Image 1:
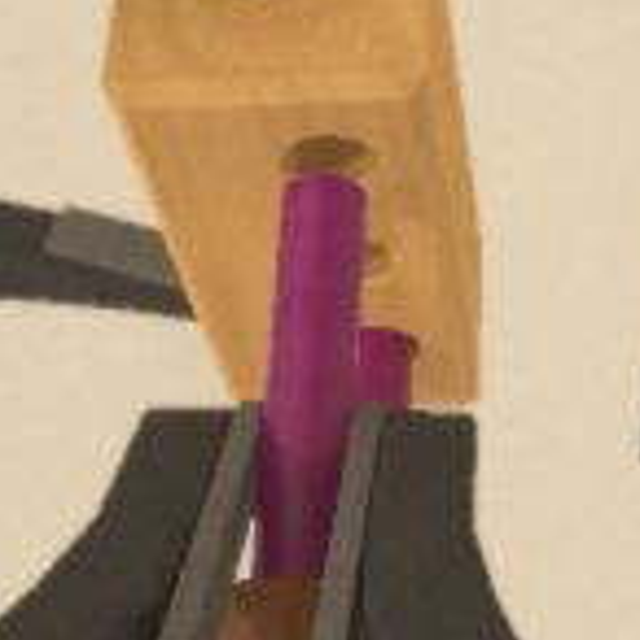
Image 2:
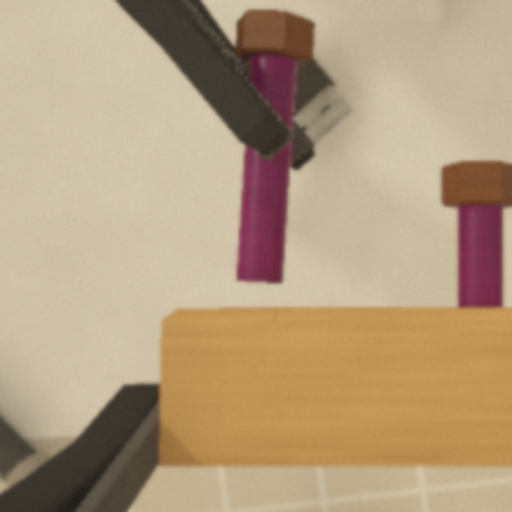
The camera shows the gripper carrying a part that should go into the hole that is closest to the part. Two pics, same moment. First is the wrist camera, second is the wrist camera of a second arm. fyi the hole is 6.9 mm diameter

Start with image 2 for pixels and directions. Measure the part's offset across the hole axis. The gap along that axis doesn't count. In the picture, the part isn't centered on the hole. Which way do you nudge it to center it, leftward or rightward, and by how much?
Rightward, 1.0 mm
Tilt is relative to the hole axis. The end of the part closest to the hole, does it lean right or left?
It leans left.
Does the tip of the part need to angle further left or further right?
Further right
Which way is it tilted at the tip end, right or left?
left
